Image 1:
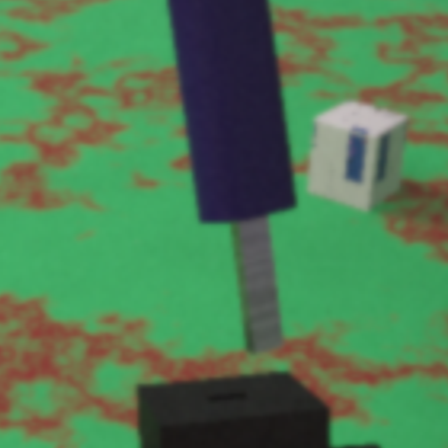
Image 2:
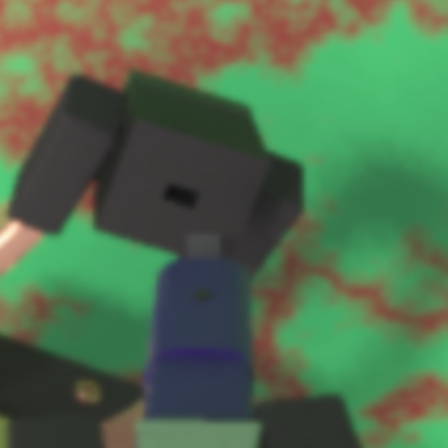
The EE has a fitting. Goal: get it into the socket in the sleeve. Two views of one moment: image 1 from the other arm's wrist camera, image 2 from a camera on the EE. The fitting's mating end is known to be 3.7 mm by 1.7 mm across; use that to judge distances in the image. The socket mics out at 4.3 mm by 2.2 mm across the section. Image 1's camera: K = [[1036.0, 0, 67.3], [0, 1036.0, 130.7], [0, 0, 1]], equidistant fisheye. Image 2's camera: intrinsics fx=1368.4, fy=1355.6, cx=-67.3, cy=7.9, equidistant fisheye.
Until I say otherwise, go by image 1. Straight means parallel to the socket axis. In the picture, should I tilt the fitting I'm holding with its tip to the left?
Yes
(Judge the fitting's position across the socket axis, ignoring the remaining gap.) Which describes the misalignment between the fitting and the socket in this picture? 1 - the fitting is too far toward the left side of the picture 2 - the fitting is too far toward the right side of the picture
2
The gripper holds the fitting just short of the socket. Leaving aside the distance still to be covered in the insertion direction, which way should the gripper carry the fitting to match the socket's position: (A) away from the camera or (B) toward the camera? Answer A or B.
A
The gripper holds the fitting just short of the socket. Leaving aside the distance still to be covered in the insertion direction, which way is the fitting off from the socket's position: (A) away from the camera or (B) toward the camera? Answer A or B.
B
